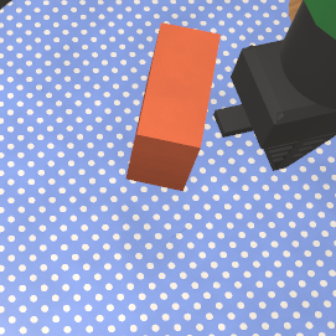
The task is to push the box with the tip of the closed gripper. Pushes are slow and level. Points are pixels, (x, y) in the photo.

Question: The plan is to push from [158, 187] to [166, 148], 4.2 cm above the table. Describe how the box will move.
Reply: It slides along with almost no turn.
